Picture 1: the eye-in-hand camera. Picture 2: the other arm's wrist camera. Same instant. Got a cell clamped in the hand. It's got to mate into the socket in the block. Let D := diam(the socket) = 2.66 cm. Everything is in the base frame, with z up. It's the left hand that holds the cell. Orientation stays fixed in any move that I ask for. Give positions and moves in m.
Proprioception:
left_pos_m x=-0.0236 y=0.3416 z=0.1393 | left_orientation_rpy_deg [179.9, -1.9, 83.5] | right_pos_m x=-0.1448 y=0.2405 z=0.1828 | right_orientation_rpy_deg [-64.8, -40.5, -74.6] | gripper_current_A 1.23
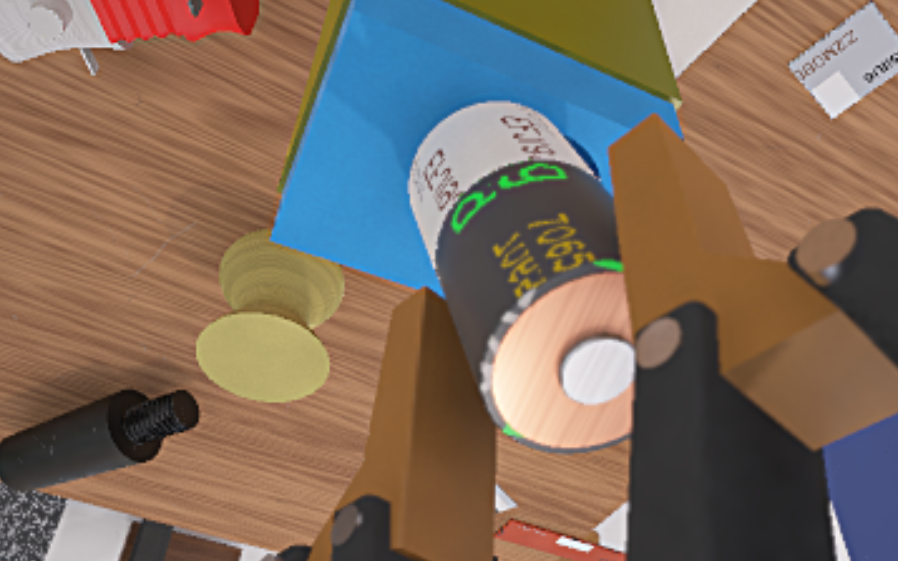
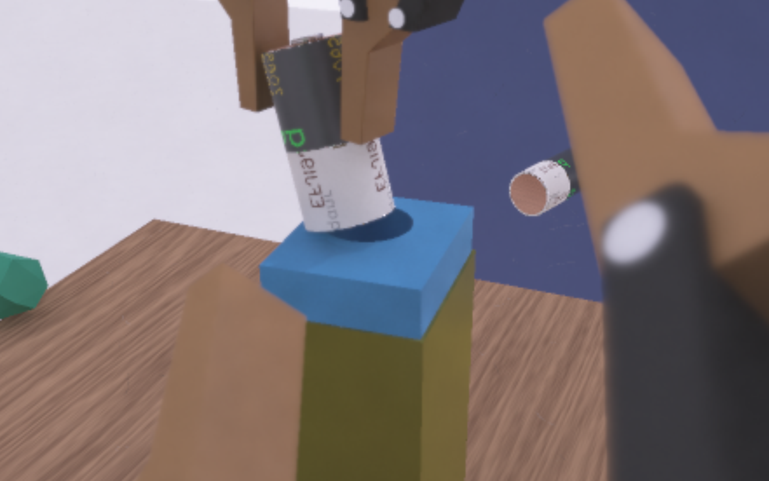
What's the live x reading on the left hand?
-0.0236 m
